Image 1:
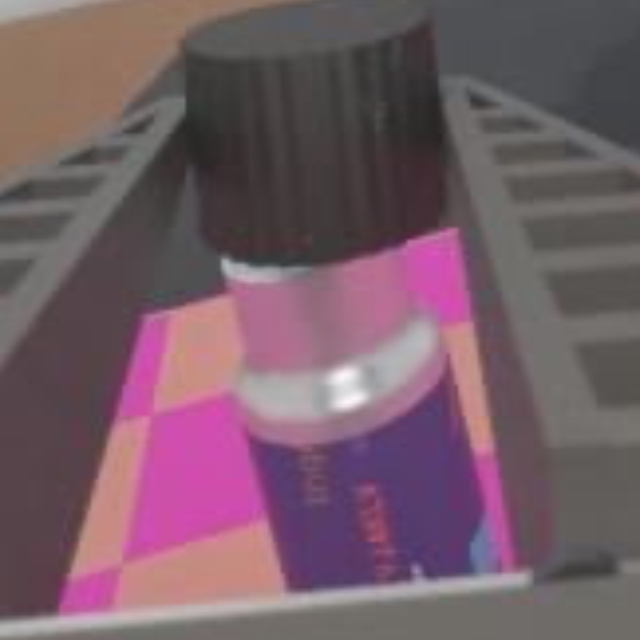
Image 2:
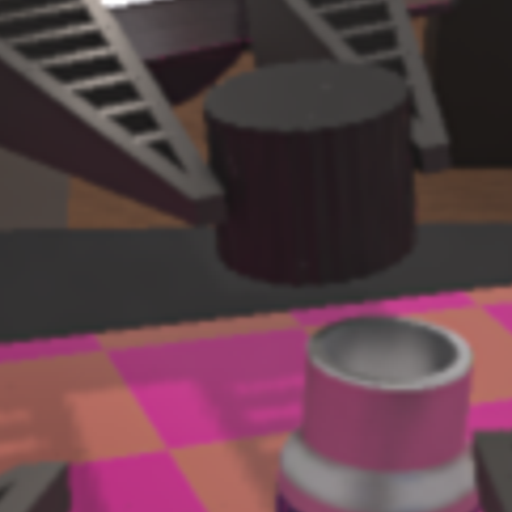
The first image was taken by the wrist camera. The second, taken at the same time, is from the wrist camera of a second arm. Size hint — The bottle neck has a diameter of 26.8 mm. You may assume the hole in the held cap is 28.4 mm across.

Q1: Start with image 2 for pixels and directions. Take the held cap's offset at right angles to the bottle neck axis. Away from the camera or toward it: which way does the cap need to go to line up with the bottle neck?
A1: toward

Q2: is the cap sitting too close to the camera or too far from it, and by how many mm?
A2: too far from the camera, 17.0 mm

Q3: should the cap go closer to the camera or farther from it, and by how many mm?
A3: closer to the camera, 17.0 mm

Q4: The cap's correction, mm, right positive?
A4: 13.1 mm

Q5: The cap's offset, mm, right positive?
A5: -13.1 mm

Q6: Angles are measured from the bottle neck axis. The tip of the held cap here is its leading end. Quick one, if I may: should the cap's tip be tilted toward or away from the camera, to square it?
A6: Toward

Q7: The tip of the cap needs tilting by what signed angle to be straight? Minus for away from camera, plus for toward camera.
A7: +3.5°

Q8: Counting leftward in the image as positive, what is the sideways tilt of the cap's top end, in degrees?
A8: 7.4°

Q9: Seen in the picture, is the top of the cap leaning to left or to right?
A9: left
